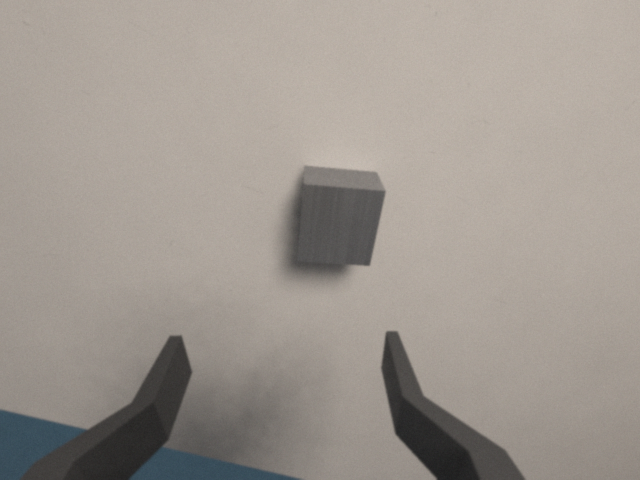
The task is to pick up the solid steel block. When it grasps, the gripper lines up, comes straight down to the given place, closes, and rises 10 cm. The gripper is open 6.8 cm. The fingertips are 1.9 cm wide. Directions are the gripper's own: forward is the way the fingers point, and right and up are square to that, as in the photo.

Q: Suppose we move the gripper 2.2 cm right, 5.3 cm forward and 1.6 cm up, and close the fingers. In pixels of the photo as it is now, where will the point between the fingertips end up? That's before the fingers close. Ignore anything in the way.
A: [340, 235]

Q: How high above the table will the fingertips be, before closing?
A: 3.0 cm

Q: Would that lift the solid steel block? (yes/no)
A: no
